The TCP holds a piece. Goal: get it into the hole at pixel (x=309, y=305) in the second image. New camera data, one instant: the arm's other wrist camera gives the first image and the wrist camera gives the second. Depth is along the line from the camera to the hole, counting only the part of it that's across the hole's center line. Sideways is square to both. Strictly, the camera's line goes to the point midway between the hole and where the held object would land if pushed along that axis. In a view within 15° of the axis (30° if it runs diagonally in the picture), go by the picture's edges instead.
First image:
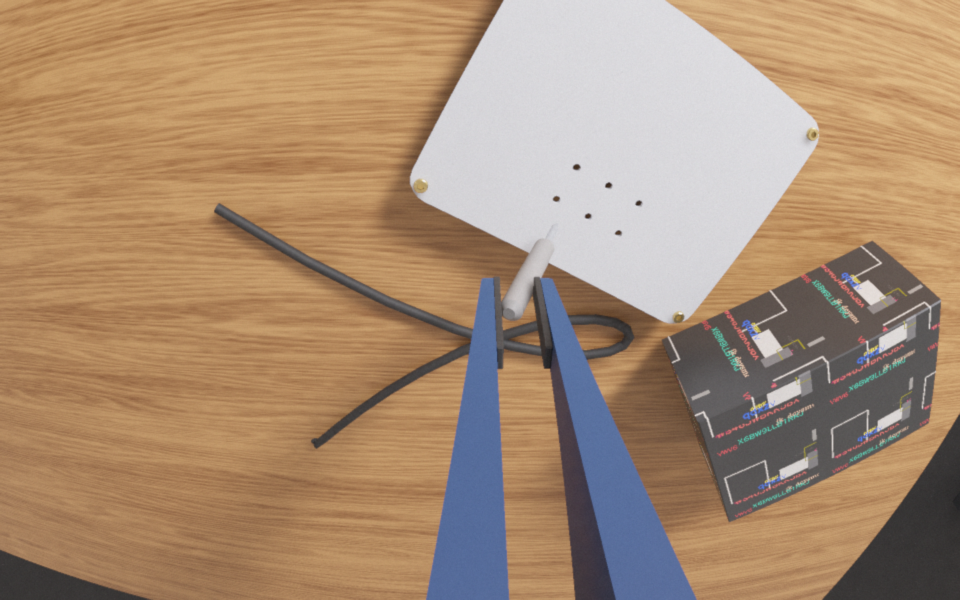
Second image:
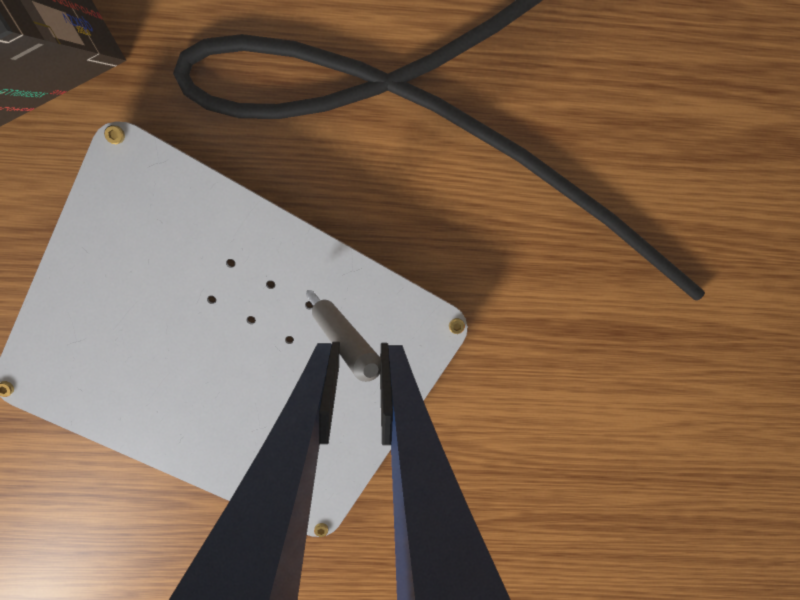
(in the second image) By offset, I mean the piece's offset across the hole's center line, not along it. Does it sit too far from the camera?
No.

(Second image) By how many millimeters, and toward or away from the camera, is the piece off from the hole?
6.9 mm toward the camera.

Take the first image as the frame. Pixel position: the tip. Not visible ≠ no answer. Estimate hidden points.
[557, 223]

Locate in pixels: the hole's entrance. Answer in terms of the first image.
[556, 199]

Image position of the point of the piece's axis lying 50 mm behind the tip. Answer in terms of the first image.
[523, 286]

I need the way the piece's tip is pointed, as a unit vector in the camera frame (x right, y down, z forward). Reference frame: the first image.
[0.32, -0.50, 0.81]

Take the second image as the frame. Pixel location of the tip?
[307, 290]

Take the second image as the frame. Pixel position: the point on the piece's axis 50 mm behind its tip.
[350, 345]

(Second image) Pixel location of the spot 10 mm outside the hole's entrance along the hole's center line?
[306, 315]

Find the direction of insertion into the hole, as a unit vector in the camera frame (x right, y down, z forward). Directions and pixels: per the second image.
[-0.05, -0.31, 0.95]

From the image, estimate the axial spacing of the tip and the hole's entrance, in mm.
6.2 mm

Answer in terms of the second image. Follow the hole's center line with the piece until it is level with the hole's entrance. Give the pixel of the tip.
[309, 285]

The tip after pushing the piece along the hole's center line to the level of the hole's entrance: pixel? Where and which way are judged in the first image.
[555, 217]

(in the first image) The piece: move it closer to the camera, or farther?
Closer

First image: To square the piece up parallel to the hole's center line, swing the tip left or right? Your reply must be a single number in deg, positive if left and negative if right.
17.9

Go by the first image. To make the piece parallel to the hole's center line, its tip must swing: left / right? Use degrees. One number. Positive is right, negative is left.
-17.9
